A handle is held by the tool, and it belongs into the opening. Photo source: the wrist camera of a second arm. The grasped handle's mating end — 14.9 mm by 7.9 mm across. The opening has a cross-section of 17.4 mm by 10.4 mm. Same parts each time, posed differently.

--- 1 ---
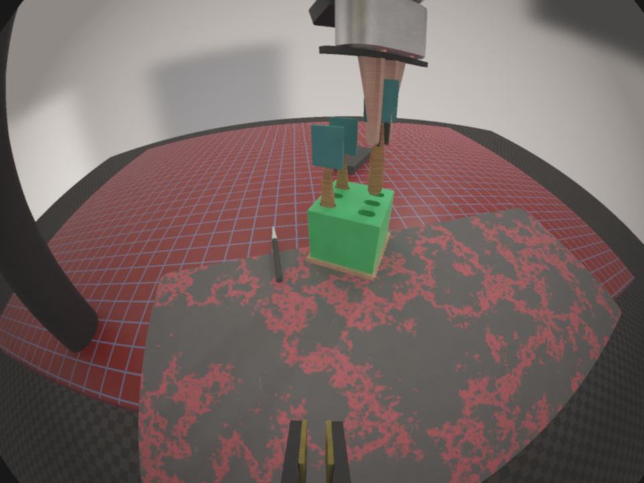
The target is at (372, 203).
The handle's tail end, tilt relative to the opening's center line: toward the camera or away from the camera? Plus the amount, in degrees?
toward, 3°
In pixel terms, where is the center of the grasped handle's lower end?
(374, 193)
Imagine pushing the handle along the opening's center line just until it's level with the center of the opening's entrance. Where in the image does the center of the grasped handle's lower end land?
(373, 200)
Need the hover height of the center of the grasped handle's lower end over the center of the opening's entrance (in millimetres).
8 mm

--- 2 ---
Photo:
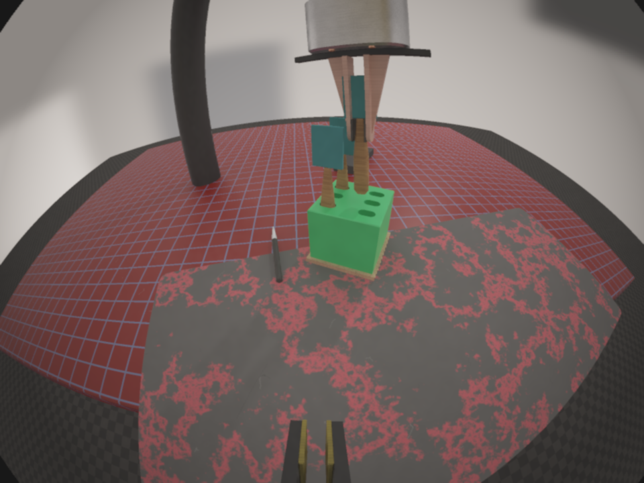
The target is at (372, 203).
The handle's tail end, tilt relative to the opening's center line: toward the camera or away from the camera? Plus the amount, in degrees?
away, 3°
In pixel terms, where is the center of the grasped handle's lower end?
(361, 193)
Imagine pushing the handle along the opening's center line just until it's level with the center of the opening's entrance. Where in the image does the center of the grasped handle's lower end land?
(360, 202)
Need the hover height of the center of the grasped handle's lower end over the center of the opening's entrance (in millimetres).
11 mm

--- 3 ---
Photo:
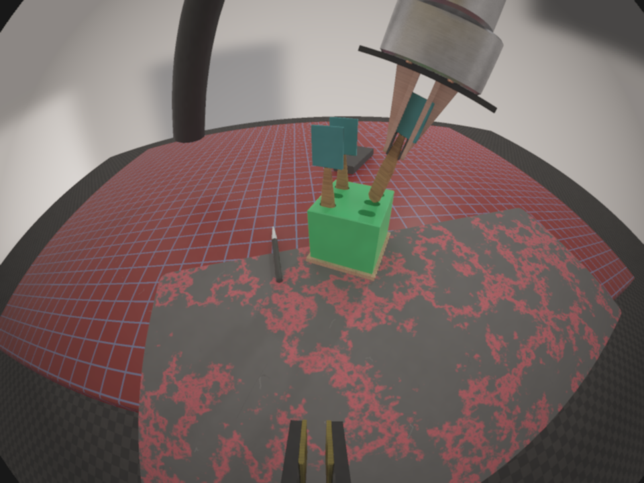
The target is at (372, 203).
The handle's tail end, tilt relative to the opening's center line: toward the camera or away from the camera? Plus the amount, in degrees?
toward, 4°
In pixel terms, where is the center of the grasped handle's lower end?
(372, 200)
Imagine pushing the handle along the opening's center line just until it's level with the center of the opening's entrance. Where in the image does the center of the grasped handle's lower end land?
(372, 202)
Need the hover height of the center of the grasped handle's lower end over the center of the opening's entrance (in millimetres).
3 mm
